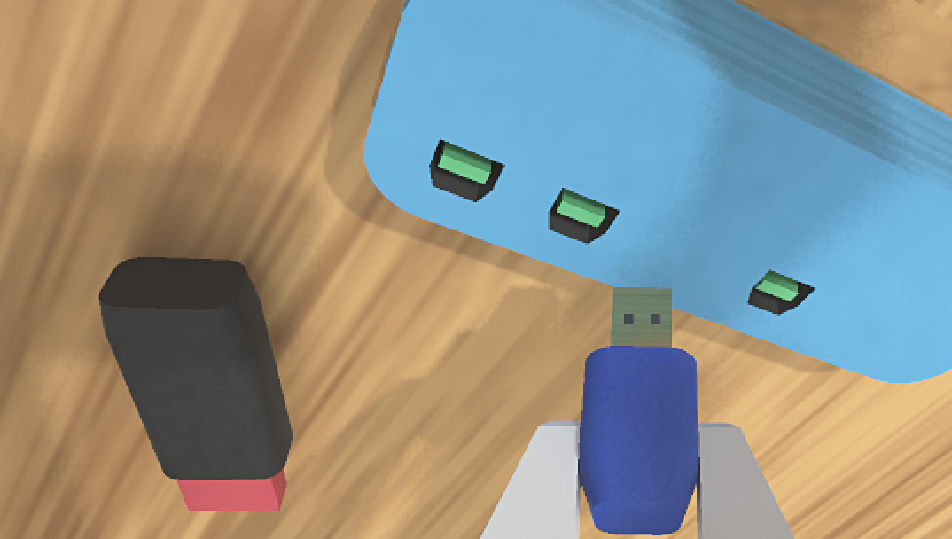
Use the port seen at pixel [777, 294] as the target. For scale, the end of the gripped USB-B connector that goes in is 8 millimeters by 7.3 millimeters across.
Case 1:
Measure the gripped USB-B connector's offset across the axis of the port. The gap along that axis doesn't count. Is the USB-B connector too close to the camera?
Yes.
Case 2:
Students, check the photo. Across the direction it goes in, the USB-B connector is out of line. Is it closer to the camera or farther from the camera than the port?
Closer
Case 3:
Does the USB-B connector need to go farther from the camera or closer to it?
Farther from the camera, by 11.4 mm.
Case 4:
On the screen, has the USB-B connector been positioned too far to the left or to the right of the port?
It has been positioned too far to the left.
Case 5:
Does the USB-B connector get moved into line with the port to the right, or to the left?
right
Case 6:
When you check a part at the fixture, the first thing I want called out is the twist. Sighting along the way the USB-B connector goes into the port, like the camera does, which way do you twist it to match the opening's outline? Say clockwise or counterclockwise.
clockwise
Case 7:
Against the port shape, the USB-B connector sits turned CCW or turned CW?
CCW
